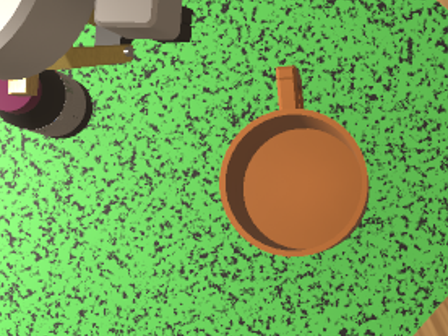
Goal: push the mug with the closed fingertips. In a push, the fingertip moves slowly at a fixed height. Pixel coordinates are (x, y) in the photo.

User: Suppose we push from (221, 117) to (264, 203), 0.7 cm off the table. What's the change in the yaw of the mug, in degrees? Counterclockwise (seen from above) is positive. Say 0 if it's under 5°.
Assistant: 36
